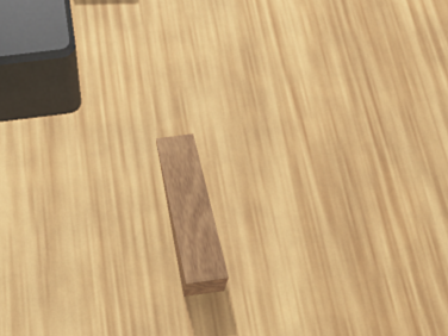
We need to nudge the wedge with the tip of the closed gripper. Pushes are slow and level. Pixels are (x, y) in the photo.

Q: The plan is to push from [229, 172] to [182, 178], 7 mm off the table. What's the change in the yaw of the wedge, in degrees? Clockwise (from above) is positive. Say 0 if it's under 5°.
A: -18
